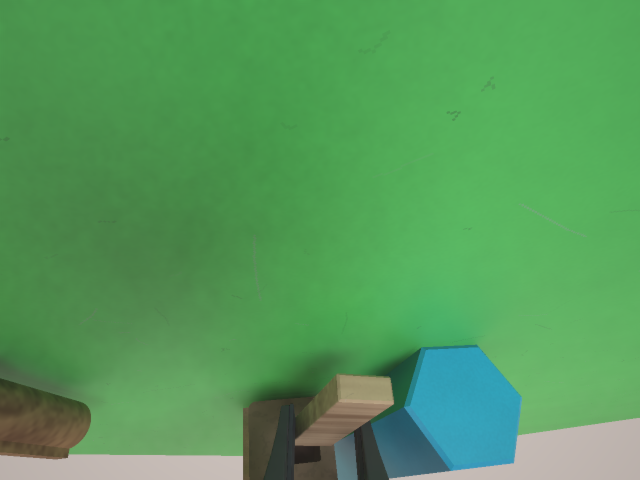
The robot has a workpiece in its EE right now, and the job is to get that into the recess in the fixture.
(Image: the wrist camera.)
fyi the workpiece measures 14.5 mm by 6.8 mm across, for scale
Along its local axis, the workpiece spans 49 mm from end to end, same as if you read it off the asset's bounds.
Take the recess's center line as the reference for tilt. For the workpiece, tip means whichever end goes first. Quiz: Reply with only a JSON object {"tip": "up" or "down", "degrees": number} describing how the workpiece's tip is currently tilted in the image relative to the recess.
{"tip": "down", "degrees": 6}
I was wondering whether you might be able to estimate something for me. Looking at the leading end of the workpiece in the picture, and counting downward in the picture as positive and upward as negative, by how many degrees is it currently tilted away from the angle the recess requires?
+6°
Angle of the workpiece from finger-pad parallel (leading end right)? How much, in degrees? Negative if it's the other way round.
-18
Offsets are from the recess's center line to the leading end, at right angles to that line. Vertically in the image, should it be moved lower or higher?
Lower
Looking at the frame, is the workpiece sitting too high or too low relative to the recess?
Too high
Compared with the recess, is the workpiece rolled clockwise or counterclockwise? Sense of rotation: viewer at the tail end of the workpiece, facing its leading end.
Clockwise
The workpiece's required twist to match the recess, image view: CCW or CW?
CCW
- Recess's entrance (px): (299, 451)
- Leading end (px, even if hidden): (310, 434)
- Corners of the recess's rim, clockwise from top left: (278, 442), (319, 437), (321, 461), (279, 465)
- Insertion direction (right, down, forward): [-0.13, 0.53, 0.84]
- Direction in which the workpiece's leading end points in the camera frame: [-0.30, 0.59, 0.75]
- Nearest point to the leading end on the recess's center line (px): (304, 446)
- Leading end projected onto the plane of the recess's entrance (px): (304, 441)
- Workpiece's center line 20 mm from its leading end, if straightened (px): (317, 426)
